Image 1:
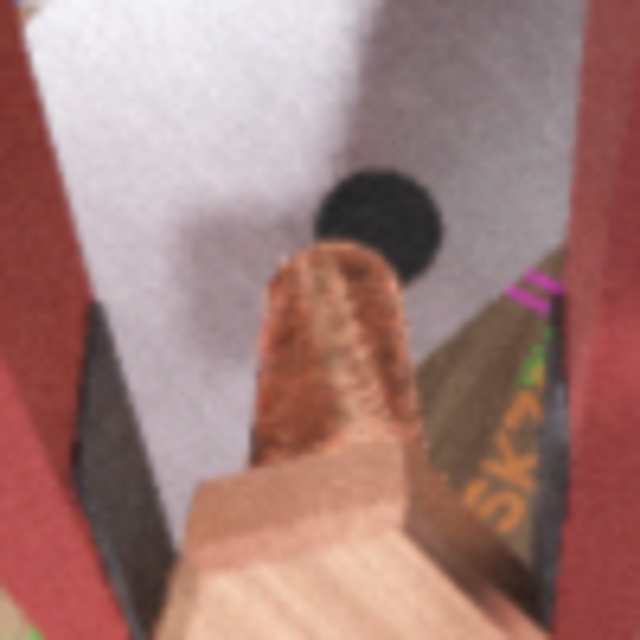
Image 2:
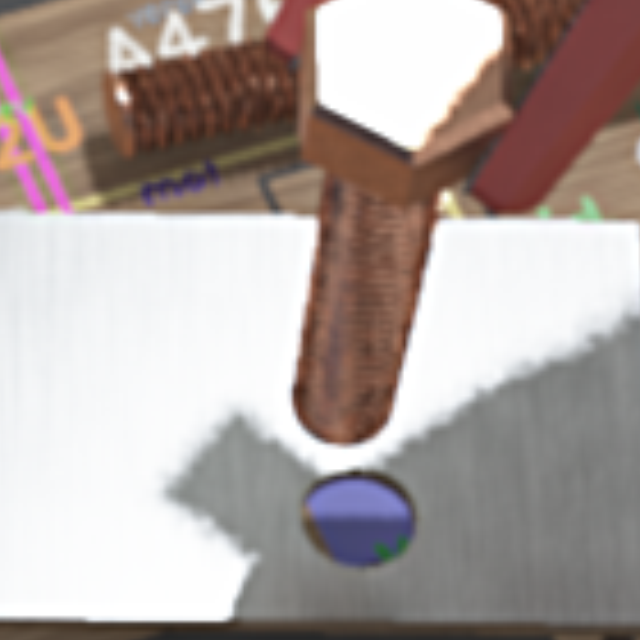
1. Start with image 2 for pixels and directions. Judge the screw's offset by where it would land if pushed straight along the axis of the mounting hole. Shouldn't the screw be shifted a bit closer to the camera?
No

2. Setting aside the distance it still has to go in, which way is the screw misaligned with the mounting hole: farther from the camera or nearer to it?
Nearer

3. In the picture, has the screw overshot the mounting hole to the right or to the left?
It has overshot to the left.

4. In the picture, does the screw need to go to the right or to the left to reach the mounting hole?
It needs to go to the right.

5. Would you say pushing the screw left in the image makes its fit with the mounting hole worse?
Yes

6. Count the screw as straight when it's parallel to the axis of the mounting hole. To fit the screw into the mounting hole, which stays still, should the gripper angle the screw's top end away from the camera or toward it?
Angle the top end 6 degrees away from the camera.
